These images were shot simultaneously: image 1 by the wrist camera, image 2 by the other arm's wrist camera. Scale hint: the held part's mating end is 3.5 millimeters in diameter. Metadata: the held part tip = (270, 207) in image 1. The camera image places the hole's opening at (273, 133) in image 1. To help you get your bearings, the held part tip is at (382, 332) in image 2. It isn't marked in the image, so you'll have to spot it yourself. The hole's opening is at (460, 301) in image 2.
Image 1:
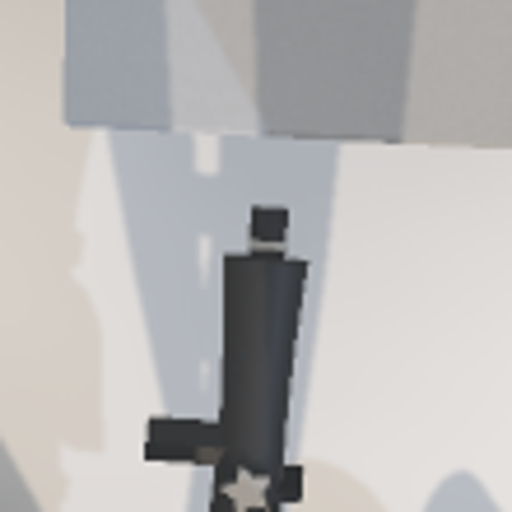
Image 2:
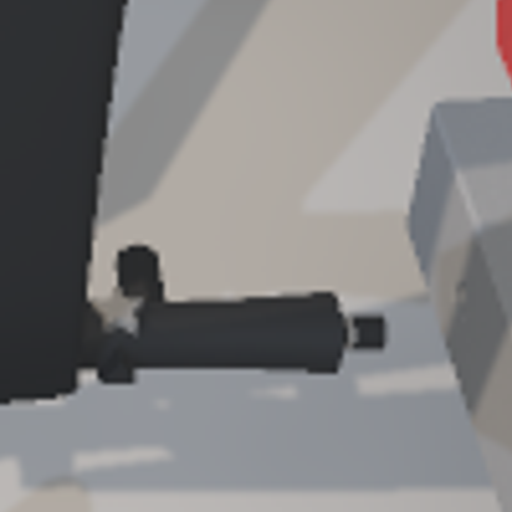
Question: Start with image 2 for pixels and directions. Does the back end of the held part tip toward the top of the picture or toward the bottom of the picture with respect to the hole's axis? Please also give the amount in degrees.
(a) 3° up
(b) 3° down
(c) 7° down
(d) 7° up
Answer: a

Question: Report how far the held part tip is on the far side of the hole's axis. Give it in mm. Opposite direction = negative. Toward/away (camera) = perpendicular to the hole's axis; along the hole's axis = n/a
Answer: 3

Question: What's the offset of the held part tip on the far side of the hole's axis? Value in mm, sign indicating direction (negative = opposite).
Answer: 3

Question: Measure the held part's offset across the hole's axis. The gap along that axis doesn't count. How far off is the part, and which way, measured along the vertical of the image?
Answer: 2 mm toward the bottom

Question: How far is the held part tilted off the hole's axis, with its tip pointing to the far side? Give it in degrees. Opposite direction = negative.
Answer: 1

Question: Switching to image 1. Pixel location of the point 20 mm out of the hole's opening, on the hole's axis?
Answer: (261, 348)

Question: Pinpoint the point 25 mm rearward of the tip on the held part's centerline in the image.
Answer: (249, 466)

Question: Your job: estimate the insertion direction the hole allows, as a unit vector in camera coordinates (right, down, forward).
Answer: [0.05, -0.99, -0.15]

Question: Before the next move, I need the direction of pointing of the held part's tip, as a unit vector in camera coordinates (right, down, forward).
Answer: [0.08, -0.99, -0.11]

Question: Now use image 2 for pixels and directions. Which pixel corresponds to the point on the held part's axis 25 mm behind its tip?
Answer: (129, 334)

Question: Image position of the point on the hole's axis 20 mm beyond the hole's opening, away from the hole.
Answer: (256, 314)

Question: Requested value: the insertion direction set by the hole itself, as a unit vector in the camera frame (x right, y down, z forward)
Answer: [1.00, -0.06, 0.00]

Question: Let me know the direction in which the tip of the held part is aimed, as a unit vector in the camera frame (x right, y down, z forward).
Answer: [1.00, -0.01, 0.01]

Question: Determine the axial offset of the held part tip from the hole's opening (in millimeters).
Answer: 7 mm

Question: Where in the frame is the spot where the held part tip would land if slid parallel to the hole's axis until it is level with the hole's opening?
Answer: (454, 327)

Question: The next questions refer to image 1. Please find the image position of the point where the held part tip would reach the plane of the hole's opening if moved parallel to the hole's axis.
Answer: (274, 131)
